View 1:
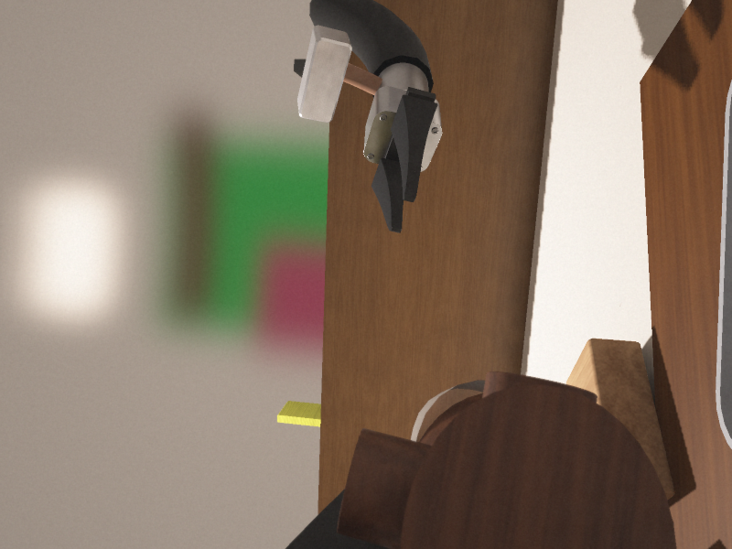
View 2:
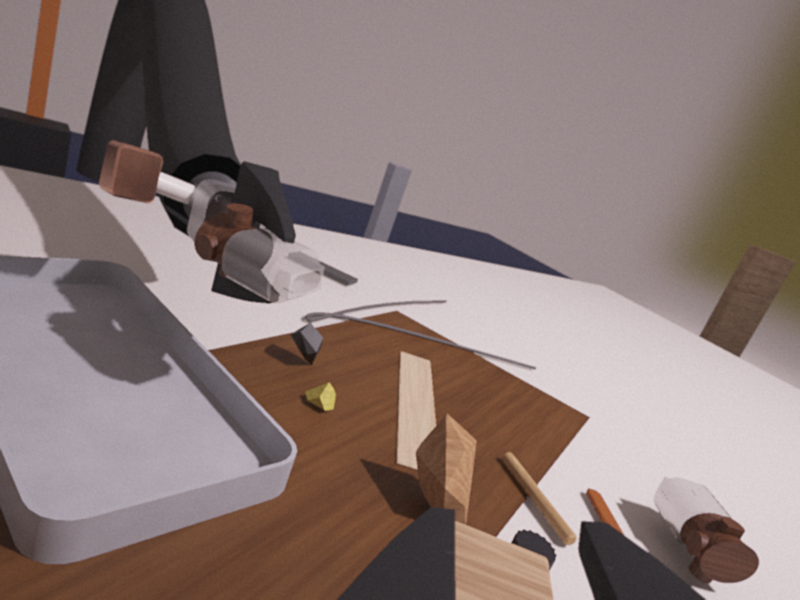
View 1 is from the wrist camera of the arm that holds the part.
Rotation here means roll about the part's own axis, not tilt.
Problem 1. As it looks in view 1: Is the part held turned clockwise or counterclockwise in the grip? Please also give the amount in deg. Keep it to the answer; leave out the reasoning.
clockwise, 9 degrees

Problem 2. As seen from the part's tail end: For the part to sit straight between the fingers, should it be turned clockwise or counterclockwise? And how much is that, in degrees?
counterclockwise, 9 degrees
